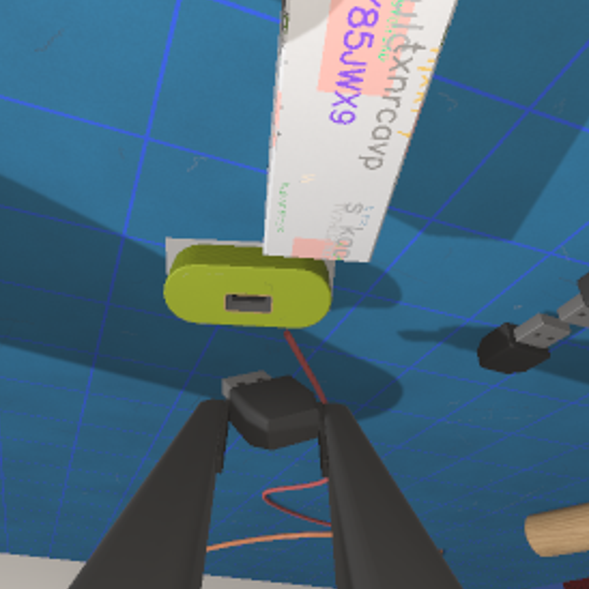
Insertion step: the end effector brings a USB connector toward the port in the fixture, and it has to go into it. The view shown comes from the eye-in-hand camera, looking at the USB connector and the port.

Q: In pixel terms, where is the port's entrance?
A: (248, 303)
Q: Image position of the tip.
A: (243, 382)
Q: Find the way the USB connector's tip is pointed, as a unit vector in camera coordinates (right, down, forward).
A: [-0.41, -0.16, 0.90]
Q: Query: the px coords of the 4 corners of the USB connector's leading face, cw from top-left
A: (221, 378), (263, 369), (263, 385), (222, 394)
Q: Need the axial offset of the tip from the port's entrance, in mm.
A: 15.5
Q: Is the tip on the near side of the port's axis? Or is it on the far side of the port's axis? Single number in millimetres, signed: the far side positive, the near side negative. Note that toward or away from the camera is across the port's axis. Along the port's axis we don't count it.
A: 15.1
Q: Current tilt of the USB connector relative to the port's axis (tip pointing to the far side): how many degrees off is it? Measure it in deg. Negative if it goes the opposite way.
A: 20
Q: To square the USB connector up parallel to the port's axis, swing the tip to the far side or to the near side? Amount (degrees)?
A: 20° to the near side
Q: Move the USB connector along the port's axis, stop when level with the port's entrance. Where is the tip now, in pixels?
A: (246, 347)
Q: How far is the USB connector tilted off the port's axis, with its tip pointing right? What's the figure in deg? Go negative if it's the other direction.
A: -24
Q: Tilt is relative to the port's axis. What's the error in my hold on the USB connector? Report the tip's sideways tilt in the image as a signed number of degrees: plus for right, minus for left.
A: -24°
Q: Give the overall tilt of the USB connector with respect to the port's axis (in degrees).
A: 31
